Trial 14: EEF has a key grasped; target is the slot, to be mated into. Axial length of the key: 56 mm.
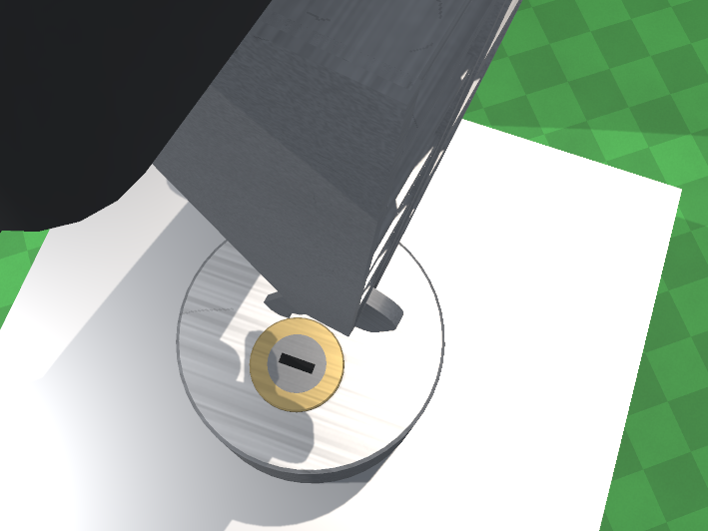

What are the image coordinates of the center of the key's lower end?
(277, 308)
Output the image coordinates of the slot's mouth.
(296, 363)
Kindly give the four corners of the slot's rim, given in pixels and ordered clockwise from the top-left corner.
(281, 352), (315, 364), (311, 374), (278, 362)
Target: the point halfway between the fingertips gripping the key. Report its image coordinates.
(334, 300)
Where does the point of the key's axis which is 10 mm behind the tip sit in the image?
(288, 305)
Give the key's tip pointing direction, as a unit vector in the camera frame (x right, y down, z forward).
[-0.31, 0.15, 0.94]
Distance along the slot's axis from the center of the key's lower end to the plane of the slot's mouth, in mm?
Unclear from nearly end-on: probably 3 to 25 mm. A side view would help.
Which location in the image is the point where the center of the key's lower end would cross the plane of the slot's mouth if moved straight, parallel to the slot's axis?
(280, 320)
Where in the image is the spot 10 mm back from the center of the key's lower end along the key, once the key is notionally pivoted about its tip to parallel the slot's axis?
(274, 297)
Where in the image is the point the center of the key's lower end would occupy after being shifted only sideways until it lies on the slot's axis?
(294, 353)
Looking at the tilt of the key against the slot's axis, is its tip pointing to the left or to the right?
Left
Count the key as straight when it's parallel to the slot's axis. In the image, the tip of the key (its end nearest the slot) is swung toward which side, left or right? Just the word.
left
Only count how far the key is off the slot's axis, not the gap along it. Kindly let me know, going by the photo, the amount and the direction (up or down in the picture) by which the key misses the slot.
Up, 10.3 mm
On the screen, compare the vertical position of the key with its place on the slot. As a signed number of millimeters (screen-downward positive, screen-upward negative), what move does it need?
+10.3 mm
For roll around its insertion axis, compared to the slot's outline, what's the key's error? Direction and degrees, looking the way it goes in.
Clockwise 8.8°
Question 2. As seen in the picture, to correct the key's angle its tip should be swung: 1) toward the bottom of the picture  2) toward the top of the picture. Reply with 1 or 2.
1
